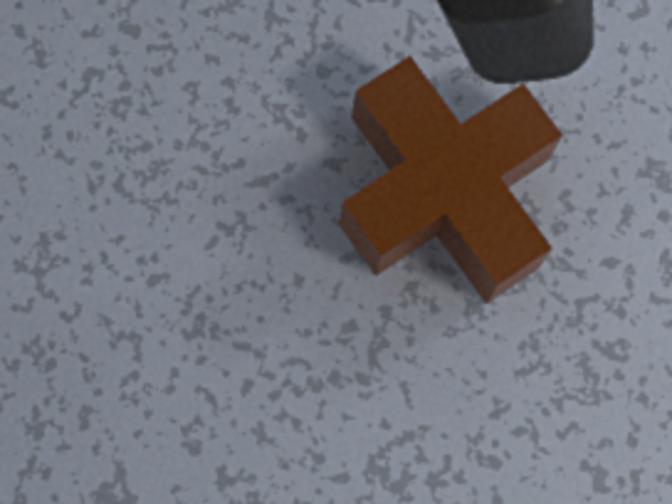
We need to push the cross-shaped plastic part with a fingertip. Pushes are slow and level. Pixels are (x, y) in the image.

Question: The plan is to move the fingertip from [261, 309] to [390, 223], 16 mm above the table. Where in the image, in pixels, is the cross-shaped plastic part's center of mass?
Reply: [448, 180]

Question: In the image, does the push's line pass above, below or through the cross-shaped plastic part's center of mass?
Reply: Through it

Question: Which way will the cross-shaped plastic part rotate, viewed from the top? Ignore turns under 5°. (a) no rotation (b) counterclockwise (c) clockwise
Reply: a
